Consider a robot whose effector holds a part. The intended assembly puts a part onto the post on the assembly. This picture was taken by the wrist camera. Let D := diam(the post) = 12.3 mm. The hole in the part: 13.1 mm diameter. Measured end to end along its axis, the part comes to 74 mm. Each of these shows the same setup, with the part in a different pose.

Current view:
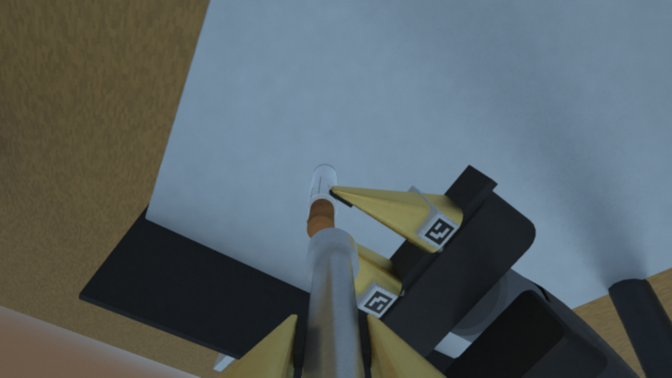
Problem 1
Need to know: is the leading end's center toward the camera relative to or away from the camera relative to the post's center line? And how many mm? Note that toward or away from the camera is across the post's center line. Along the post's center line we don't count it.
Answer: Away, 2.3 mm
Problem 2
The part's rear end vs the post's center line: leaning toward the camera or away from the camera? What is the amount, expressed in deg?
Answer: 0°

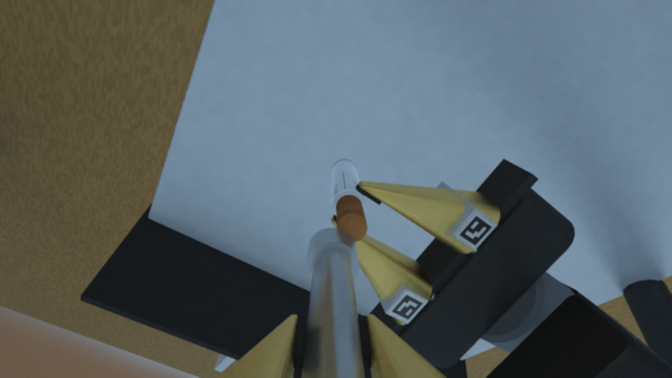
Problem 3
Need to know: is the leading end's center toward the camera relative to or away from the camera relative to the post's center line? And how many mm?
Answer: Away, 8.1 mm
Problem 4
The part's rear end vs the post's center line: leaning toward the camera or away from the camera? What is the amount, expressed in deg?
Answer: 0°

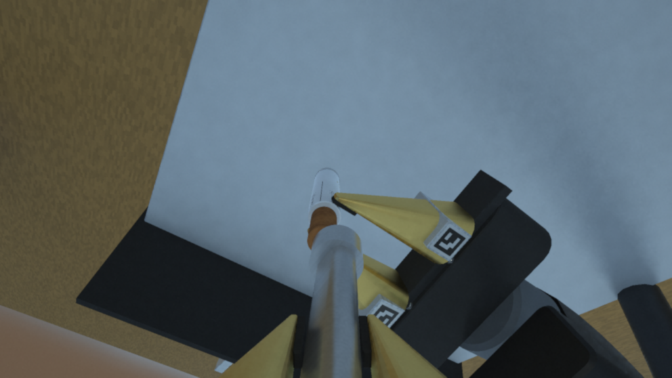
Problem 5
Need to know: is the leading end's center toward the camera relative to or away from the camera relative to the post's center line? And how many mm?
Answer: Away, 1.2 mm
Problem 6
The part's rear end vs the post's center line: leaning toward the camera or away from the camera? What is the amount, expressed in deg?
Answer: Away, 2°

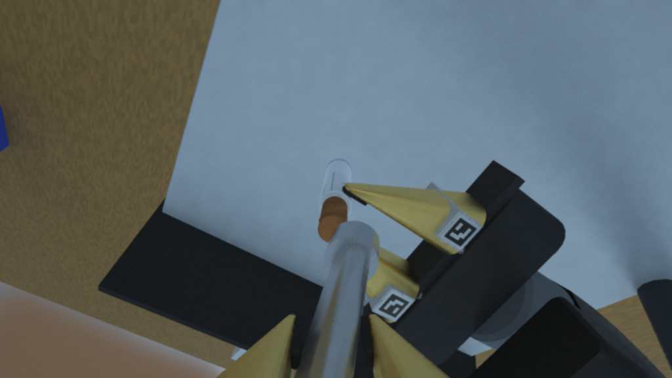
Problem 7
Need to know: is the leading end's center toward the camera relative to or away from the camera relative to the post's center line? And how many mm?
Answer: Away, 2.4 mm
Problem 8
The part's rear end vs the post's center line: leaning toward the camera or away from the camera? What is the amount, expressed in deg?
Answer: Away, 3°

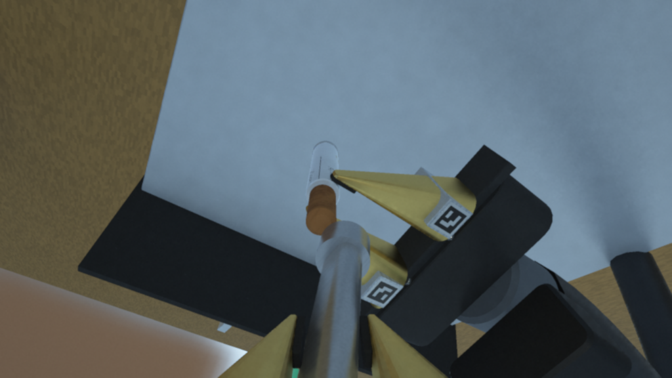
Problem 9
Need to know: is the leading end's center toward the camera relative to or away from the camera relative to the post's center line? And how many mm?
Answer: Away, 7.8 mm
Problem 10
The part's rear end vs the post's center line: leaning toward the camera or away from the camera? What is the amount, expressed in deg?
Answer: Toward, 1°

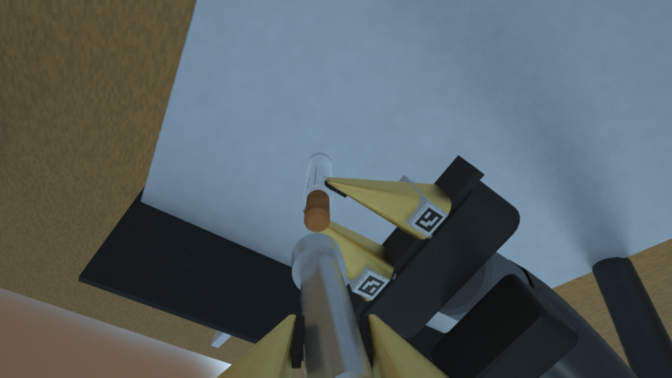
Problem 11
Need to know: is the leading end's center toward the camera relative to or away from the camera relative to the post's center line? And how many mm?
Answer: Away, 3.4 mm
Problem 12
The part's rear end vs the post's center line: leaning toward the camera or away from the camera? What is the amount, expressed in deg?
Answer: Toward, 6°

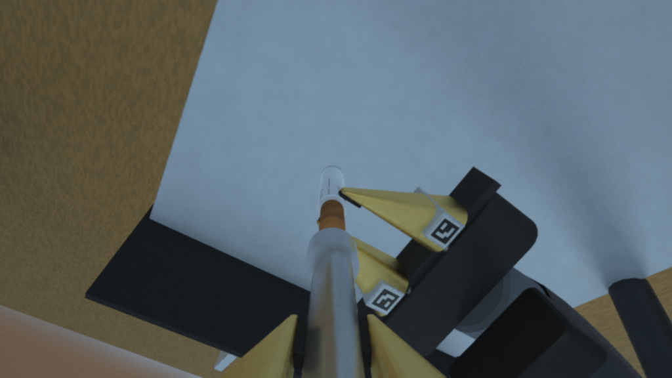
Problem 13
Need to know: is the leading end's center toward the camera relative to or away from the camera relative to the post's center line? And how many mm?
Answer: 0.0 mm
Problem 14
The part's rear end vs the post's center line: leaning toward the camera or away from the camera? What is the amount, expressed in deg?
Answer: 0°

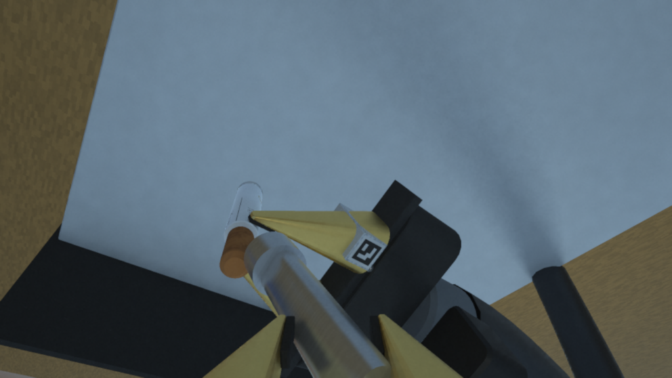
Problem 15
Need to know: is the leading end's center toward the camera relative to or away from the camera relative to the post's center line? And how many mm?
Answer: Toward, 7.6 mm
